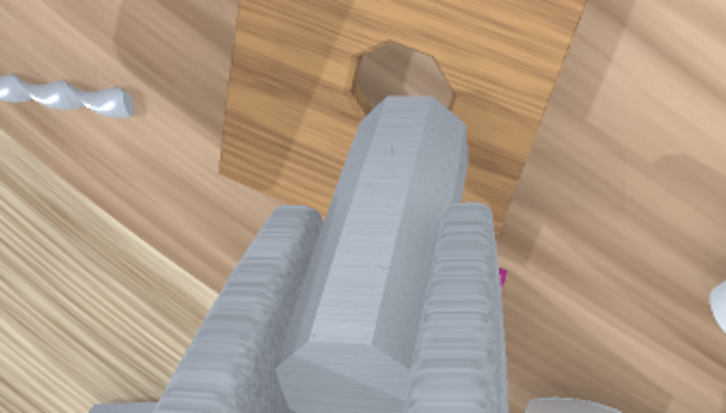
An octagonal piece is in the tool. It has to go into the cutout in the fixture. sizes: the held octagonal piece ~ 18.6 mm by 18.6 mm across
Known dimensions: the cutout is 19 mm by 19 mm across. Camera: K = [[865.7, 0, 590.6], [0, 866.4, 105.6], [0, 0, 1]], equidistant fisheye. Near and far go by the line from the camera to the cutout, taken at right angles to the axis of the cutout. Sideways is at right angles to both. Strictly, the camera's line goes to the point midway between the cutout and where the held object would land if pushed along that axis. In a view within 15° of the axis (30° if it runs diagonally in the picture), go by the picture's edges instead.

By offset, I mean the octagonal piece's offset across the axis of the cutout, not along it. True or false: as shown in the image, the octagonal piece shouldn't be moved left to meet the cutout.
False

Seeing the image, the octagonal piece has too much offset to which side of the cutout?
The right

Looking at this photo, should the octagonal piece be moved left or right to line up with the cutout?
It should be moved left.

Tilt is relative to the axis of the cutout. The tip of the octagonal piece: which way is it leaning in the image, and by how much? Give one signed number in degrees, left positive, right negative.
9°

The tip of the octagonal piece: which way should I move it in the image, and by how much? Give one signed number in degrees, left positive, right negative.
-9°
